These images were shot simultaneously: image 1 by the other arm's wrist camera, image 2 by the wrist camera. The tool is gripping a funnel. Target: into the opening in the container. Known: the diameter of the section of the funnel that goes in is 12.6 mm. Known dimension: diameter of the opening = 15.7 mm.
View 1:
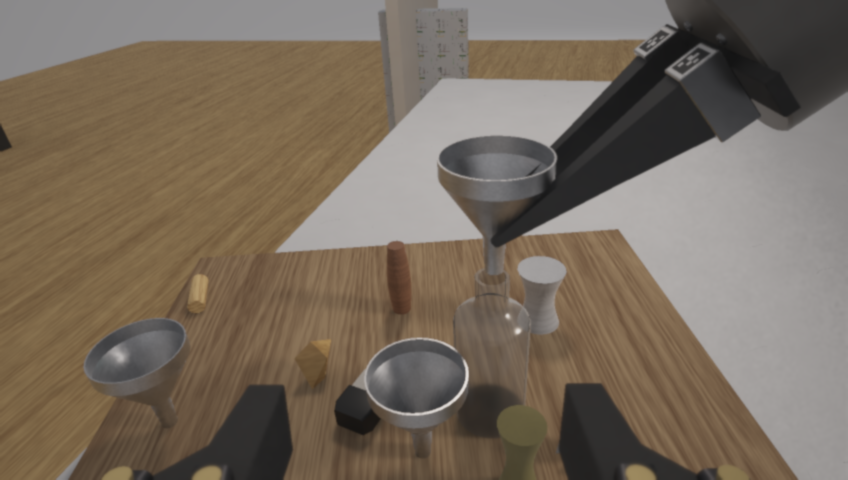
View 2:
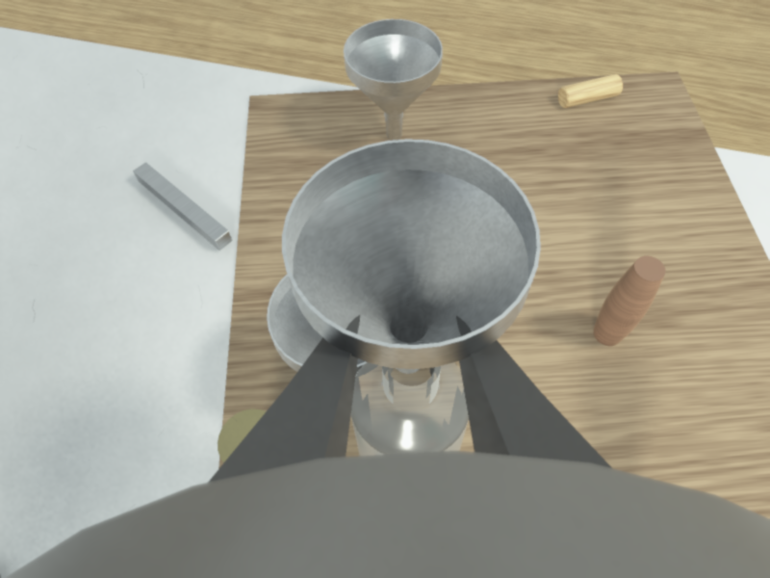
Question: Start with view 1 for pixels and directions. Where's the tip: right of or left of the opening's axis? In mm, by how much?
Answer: right, 0.9 mm
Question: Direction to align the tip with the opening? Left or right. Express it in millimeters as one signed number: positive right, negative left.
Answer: -0.9
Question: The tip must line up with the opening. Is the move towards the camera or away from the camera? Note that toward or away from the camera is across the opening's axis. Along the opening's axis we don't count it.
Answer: away
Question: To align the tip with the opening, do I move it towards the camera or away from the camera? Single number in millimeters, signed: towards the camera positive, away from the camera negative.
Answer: -1.1
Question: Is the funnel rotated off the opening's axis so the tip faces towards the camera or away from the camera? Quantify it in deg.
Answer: away, 0.1°
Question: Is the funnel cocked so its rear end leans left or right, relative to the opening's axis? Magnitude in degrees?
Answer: right, 0.1°
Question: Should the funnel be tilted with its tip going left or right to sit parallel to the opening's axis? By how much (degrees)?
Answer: right, 0.1°
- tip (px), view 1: (493, 269)
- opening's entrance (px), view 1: (492, 276)
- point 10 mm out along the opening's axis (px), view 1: (492, 261)
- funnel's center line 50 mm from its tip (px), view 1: (495, 187)
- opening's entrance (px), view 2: (411, 363)
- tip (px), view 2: (408, 358)
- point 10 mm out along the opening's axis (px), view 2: (411, 350)
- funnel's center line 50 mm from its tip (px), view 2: (409, 274)
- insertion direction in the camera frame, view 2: [0.01, 0.52, 0.85]
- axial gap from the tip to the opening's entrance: 5.5 mm
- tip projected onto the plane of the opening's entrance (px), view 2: (407, 365)
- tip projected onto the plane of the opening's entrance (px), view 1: (493, 278)
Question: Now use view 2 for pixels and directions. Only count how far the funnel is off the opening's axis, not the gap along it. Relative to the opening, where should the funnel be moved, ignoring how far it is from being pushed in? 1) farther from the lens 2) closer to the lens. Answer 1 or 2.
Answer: 1
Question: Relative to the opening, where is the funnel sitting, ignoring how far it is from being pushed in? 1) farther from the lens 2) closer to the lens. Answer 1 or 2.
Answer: 2
